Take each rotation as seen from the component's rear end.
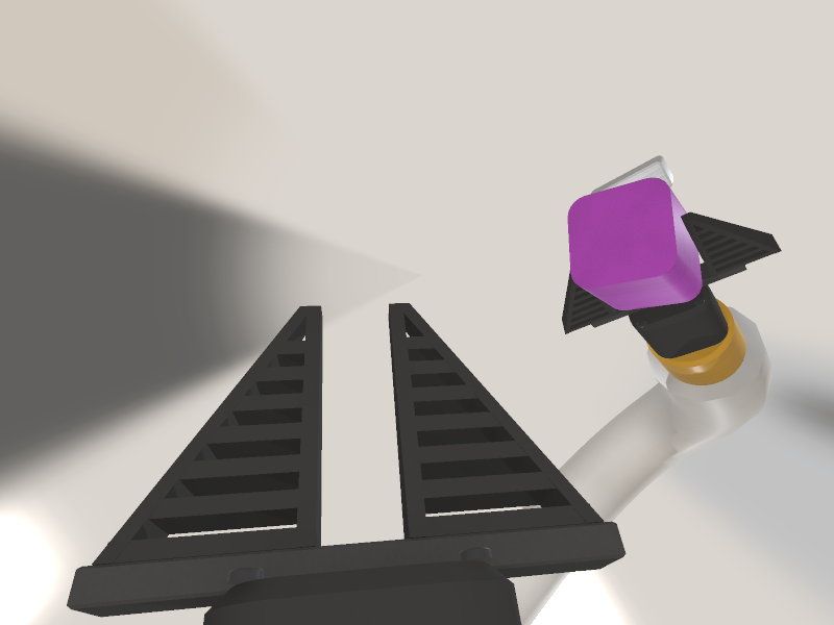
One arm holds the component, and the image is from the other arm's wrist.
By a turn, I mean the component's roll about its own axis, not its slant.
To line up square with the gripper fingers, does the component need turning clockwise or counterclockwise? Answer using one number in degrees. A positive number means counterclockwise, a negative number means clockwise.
-15
